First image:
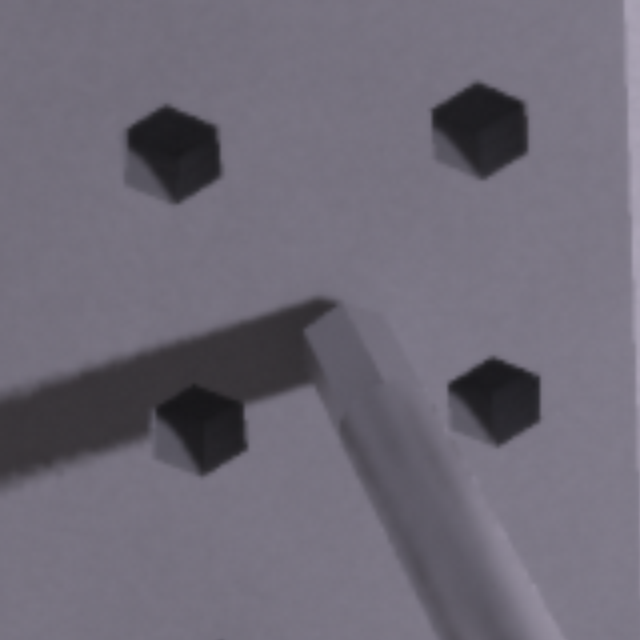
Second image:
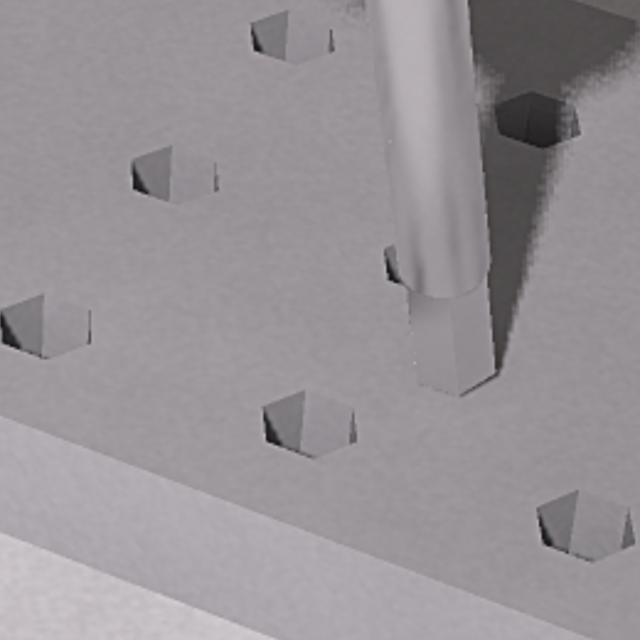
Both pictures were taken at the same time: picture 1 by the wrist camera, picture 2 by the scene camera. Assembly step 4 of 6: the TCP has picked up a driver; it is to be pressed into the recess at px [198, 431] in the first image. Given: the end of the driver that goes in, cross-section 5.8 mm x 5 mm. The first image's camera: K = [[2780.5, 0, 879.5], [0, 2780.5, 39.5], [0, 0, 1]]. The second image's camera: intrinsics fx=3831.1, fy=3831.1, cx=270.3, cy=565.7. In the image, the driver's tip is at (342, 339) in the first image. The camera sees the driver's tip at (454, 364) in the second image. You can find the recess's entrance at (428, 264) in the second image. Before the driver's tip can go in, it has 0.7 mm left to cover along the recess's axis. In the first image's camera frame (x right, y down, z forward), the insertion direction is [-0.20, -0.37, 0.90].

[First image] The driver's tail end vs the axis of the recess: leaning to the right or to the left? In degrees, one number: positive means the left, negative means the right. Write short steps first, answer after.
Leading end at (342, 339)
20 mm back along its center line: (436, 517)
If it were straight, that would be at (353, 508)
The difference has a component of 83.3 px to the right
At about 18.12 px/mm, that's 83.3 / 18.12 = 4.6 mm
Its tail end leans asin(4.6 / 20) = 13° that way, so its leading end points to the left
Answer: -13

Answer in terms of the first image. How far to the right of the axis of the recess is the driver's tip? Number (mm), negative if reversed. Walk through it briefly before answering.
Leading end at (342, 339), recess at (198, 431)
Gap along the axis ≈ 0.7 mm
Pushed straight in, it lands at (342, 333)
Its miss has a component of 145.7 px to the right
Scale that way ≈ 16.39 px/mm
Offset = 145.7 / 16.39 = 8.9 mm
Answer: 8.9

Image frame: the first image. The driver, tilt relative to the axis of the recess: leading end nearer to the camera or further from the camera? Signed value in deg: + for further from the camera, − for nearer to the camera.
-4

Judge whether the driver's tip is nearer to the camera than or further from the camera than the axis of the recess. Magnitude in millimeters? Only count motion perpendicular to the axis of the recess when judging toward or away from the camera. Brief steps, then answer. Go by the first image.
The first image: leading end at (342, 339), recess at (198, 431)
The second image: leading end at (454, 364), recess at (428, 264)
Let g be the gap along the axis, d the offset away from the first image's camera, and s the offset to the right in the first image
s ≈ 8.9 mm
In the first image it looks -5.7 mm out along the axis: 0.5 g + 0.87 d - 0.04 s = -5.7
In the second image it looks -6.2 mm out along the axis: 0.78 g + 0.25 d - 0.57 s = -6.2
Solving: g = 0.6 mm, d = -6.5 mm
Answer: Nearer, 6.5 mm
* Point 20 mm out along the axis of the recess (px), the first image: (192, 610)
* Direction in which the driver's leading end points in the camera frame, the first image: [-0.42, -0.42, 0.81]
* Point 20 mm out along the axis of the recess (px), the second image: (457, 17)
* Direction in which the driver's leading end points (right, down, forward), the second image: [0.10, 0.59, 0.80]
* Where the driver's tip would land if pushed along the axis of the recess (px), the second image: (453, 372)

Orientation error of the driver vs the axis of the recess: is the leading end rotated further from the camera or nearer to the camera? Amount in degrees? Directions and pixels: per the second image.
Further, 11°
